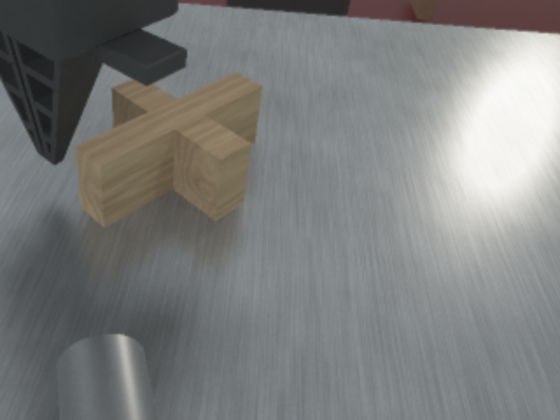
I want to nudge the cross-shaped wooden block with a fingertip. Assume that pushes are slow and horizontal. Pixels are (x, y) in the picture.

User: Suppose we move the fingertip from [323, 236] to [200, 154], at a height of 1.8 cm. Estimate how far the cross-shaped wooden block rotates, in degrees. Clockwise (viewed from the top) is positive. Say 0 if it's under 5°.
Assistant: 0
